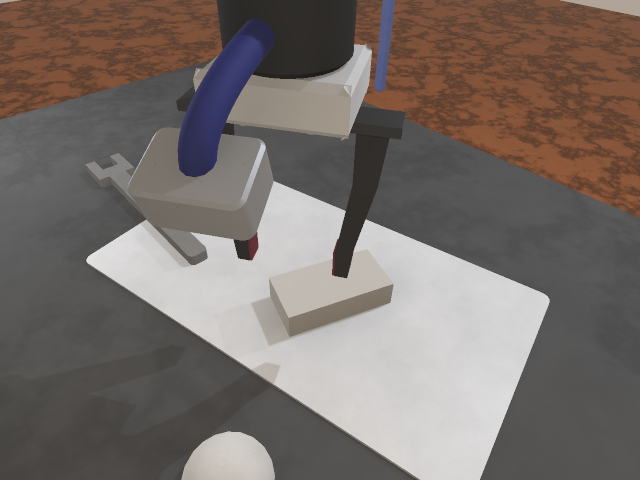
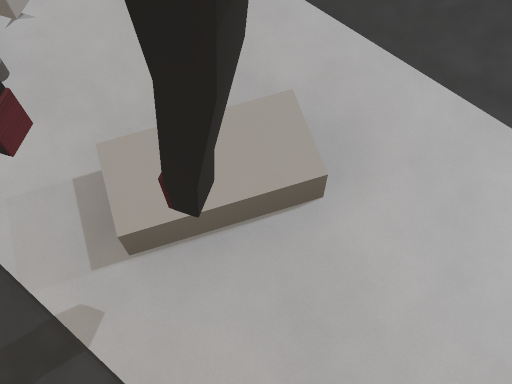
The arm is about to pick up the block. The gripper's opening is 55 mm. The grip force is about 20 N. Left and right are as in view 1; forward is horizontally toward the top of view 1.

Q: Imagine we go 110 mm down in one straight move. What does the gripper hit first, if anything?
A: The table
